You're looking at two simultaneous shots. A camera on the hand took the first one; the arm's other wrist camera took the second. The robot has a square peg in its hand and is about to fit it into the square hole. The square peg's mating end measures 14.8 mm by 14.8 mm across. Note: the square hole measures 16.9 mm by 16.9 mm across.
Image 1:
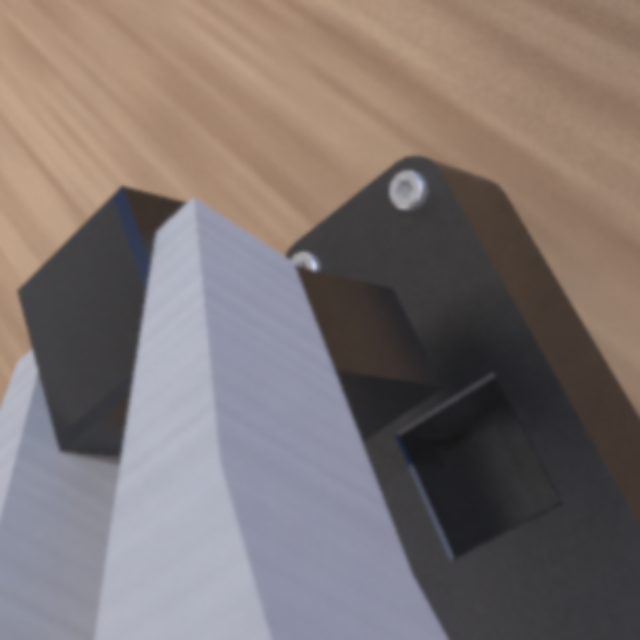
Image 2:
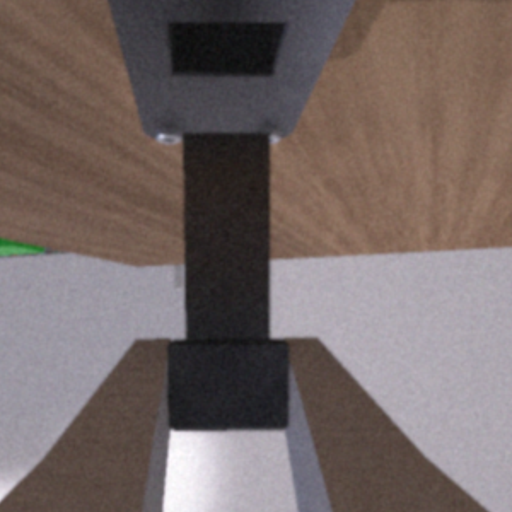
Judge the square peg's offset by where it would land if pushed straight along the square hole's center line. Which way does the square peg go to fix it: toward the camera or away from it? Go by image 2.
Toward the camera, 13.9 mm.
